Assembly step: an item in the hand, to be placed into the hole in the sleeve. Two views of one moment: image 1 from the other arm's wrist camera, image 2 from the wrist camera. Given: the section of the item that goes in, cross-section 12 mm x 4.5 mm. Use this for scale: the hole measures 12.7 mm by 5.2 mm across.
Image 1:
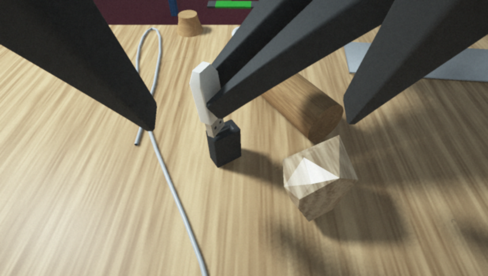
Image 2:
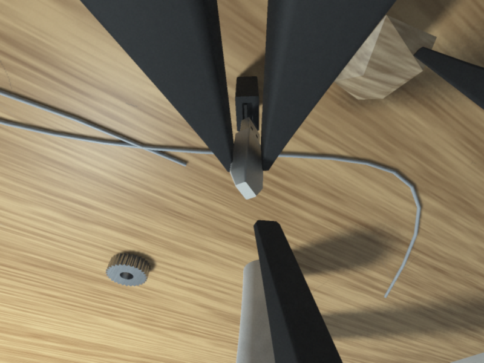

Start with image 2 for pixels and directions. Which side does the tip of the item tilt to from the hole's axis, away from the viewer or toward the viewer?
toward
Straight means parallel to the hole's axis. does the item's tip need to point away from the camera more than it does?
yes
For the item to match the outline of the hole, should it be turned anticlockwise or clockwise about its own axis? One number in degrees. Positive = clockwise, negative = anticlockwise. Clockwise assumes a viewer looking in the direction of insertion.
27
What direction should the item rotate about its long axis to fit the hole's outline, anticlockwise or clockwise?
clockwise
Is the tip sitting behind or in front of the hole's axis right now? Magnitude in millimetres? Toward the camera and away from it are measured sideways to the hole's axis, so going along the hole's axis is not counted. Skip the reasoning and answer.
behind, 5.2 mm
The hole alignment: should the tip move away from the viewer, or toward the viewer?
toward
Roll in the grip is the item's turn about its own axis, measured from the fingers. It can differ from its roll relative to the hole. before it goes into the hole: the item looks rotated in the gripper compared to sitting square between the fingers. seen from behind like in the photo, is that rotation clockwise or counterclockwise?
counterclockwise
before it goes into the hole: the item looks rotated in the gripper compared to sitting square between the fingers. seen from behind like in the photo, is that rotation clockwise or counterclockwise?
counterclockwise
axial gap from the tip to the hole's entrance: 4.1 mm
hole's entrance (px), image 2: (247, 114)
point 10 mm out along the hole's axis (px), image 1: (222, 118)
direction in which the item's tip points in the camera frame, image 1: [0.09, 0.68, 0.73]
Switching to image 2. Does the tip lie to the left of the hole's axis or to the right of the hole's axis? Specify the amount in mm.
right, 1.5 mm
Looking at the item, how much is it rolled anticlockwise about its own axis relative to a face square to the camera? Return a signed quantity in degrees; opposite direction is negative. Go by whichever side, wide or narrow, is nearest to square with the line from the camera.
32
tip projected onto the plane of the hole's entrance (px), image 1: (217, 135)
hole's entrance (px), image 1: (223, 130)
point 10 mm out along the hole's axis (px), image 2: (247, 124)
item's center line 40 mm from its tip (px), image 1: (203, 75)
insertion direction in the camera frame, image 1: [0.01, 0.67, 0.74]
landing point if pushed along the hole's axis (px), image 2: (250, 123)
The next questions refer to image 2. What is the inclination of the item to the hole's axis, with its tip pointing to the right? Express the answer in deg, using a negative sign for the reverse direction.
3
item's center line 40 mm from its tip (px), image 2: (246, 182)
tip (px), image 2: (250, 127)
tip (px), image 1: (216, 130)
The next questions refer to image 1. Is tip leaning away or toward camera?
toward
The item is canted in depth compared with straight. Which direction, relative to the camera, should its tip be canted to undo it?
Away from the camera
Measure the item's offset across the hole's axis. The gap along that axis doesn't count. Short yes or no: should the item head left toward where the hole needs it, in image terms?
No
